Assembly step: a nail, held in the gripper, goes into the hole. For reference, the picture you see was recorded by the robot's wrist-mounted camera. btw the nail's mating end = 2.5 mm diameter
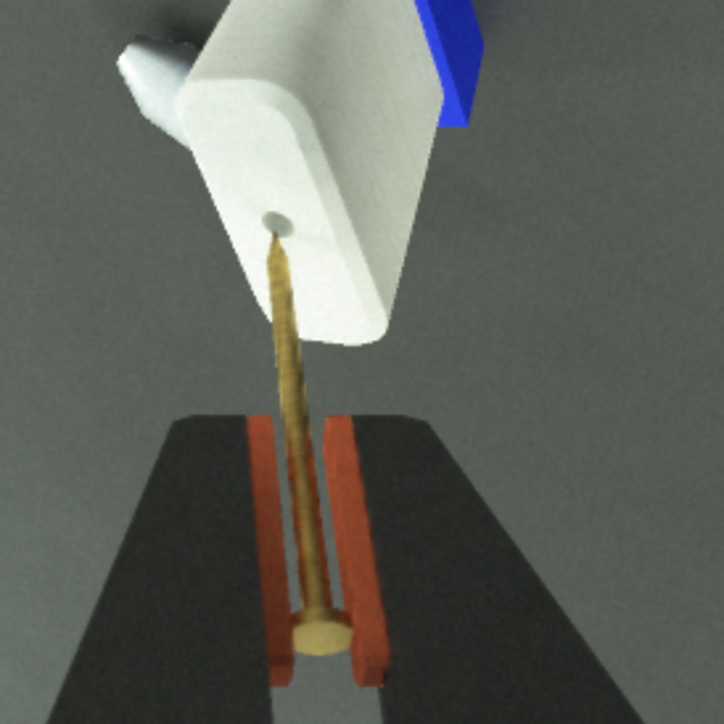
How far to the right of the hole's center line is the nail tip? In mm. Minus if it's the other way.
-0.1
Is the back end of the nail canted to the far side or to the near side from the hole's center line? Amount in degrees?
near side, 5°
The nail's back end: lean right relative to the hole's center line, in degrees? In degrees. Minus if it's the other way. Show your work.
Leading end at (274, 232)
30 mm back along its center line: (308, 529)
If it were straight, that would be at (169, 498)
The difference has a component of 143.0 px right
At about 12.15 px/mm, that's 143.0 / 12.15 = 11.8 mm
Its back end leans asin(11.8 / 30) = 23° that way, so its leading end points left
Answer: +23
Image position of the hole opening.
(278, 224)
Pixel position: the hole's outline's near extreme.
(282, 214)
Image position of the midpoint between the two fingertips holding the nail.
(296, 426)
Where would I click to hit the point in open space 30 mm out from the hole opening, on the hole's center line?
(174, 489)
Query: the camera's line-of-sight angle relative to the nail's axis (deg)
52°
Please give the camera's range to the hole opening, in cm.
11.9 cm
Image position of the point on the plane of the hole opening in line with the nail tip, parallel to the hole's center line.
(274, 230)
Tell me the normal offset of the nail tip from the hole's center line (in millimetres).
1.2 mm
